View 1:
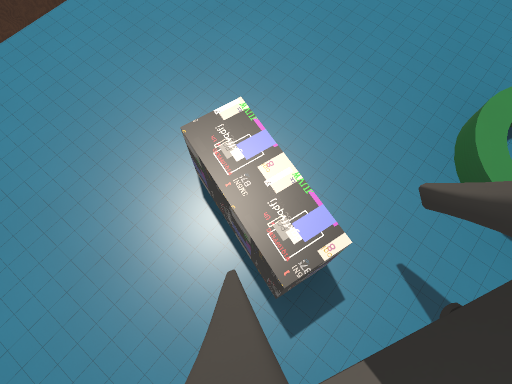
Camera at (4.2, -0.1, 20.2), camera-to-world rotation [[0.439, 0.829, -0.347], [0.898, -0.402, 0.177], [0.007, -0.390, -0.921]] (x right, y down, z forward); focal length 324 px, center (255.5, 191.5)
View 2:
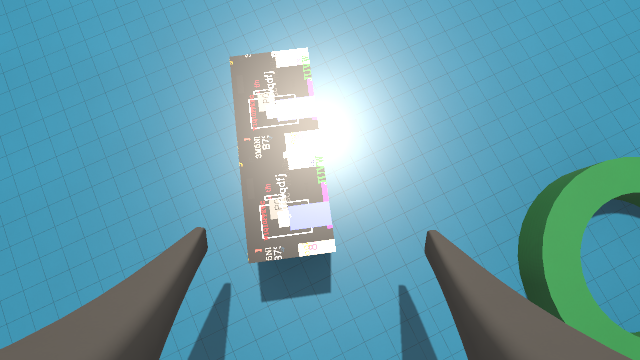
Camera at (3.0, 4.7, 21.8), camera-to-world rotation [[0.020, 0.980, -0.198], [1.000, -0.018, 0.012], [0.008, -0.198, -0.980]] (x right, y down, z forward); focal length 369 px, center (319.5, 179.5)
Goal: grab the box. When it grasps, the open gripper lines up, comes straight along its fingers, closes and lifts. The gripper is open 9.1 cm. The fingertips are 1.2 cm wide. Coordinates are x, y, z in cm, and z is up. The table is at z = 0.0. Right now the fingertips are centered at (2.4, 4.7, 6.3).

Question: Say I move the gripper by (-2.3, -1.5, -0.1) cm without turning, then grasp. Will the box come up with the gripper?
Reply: No
